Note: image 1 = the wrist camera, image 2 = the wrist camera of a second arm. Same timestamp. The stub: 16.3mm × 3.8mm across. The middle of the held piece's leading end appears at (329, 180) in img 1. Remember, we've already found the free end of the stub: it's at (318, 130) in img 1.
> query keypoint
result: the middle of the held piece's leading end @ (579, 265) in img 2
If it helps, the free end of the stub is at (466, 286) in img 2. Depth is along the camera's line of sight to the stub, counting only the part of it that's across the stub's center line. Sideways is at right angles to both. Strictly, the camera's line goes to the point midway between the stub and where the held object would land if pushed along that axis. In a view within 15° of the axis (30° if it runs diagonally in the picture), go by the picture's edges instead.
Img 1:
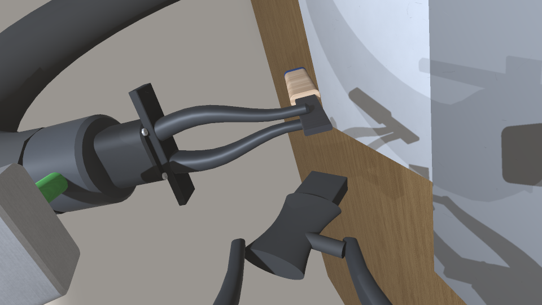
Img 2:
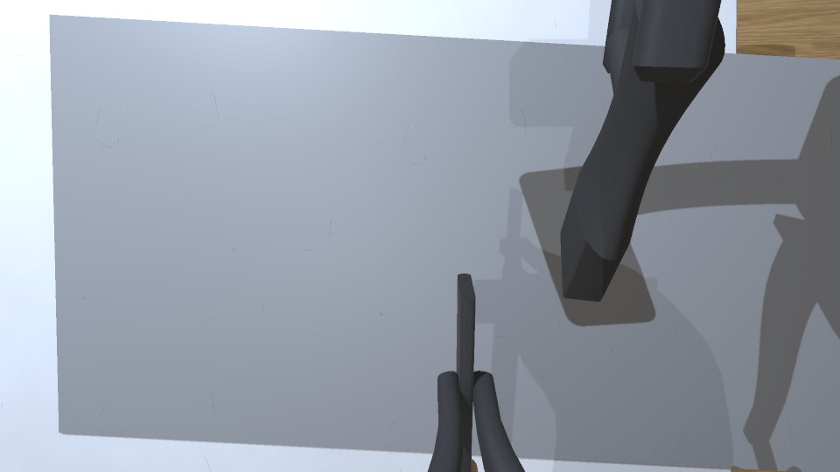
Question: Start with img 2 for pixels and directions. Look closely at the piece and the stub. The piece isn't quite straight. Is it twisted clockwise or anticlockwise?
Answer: clockwise
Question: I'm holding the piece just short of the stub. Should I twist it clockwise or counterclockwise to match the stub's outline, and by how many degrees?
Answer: Counterclockwise, 9 degrees.
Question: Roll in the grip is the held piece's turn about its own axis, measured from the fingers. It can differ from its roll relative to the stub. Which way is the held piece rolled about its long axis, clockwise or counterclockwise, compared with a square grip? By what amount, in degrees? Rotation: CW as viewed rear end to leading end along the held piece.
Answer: Counterclockwise, 8 degrees
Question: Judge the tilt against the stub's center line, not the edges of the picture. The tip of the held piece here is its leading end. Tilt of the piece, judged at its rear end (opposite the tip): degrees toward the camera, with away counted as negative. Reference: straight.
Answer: 31°
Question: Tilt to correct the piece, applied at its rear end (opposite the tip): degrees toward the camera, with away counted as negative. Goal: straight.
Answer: -31°
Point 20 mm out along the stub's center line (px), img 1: (323, 143)
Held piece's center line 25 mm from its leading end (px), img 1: (311, 205)
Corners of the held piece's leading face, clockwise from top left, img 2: (559, 231), (594, 235), (601, 302), (562, 298)
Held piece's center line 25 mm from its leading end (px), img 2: (604, 201)
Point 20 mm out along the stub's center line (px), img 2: (467, 215)
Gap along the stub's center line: 5.9 mm
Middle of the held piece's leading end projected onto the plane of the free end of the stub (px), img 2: (577, 285)
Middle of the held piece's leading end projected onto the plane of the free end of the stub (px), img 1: (327, 175)
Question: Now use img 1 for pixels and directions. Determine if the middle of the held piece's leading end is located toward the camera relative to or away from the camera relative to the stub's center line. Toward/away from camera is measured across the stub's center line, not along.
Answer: Away
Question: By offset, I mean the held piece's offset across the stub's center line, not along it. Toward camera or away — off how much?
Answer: 29.6 mm away from the camera.
